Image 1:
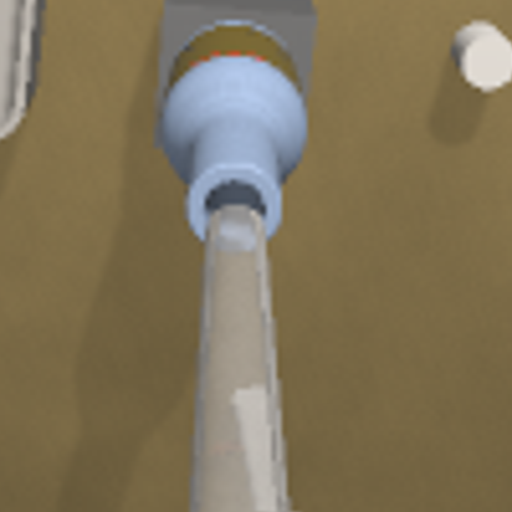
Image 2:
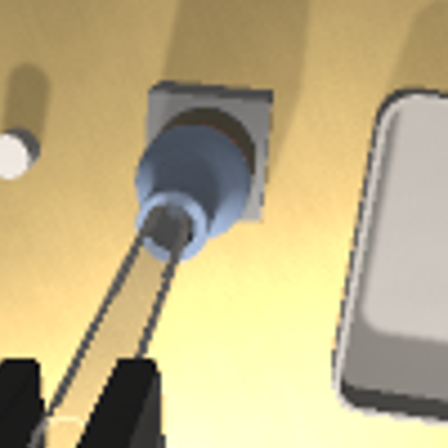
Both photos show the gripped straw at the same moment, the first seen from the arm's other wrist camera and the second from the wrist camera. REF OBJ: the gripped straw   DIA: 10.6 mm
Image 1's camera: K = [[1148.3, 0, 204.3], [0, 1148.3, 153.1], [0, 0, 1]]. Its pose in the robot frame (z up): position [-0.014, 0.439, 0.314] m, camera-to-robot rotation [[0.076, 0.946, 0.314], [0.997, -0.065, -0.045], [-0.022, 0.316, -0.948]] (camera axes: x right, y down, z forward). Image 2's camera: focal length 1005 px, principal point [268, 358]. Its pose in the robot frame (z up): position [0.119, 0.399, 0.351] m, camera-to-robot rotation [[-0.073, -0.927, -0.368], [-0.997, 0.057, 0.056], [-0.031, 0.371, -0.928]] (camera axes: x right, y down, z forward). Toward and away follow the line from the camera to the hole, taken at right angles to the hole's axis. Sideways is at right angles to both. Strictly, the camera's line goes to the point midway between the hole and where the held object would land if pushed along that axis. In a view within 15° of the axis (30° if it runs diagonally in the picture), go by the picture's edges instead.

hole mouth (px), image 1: [234, 209]
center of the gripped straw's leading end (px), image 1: [235, 232]
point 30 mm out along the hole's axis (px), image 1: [234, 278]
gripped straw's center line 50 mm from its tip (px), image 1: [236, 358]
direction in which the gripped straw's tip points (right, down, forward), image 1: [0.02, -0.28, 0.96]
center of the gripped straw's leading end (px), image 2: [168, 224]
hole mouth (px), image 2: [172, 227]
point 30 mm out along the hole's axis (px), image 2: [154, 263]
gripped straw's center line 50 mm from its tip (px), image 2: [134, 301]

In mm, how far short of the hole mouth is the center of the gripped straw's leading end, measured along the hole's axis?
Hard to tell at this size: about 0 to 23 mm. A closer look would settle it.
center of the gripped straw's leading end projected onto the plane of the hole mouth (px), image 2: [171, 218]
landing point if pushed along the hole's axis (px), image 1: [235, 220]

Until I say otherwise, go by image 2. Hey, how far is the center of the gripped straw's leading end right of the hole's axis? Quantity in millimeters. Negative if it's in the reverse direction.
-1.1

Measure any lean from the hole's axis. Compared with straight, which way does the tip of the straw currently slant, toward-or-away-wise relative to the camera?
Toward the camera

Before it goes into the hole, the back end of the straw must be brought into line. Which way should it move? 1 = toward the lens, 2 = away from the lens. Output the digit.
1

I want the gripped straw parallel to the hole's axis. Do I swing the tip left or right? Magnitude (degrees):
right, 1°

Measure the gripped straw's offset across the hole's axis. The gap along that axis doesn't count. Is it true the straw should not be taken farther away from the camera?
No

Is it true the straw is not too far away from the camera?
Yes
